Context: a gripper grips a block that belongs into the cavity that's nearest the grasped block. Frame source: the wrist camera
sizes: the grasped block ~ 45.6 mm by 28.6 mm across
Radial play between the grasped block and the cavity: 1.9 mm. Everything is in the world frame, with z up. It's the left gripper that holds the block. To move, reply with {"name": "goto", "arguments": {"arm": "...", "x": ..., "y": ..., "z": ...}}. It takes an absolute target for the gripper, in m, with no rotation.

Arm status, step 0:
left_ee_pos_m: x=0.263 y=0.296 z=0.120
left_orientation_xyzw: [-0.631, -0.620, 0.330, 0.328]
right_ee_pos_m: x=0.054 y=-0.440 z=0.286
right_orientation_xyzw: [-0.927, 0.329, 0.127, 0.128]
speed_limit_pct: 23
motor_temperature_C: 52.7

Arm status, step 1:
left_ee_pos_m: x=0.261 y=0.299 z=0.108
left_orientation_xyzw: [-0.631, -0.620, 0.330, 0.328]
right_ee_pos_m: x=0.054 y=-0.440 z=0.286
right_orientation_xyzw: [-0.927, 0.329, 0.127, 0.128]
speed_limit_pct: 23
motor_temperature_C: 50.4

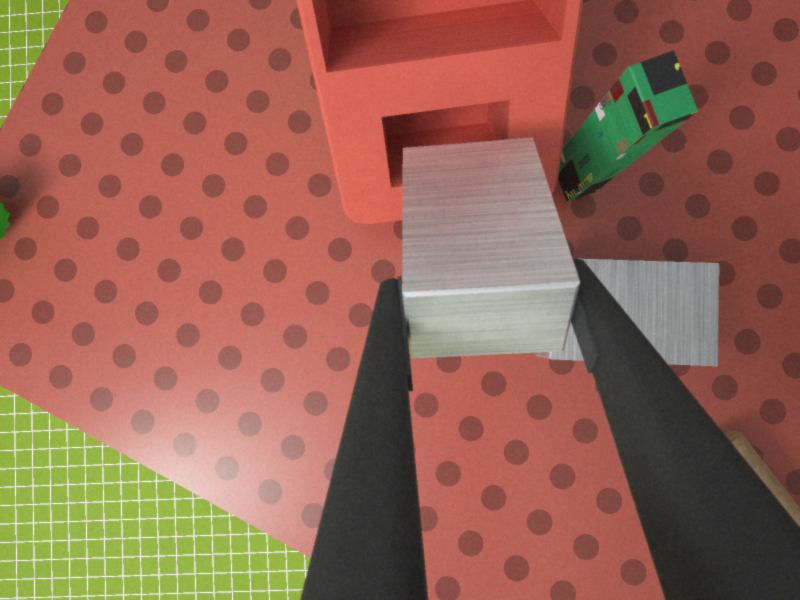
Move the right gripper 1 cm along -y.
{"name": "goto", "arguments": {"arm": "right", "x": 0.054, "y": -0.450, "z": 0.286}}

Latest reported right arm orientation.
[-0.927, 0.329, 0.127, 0.128]
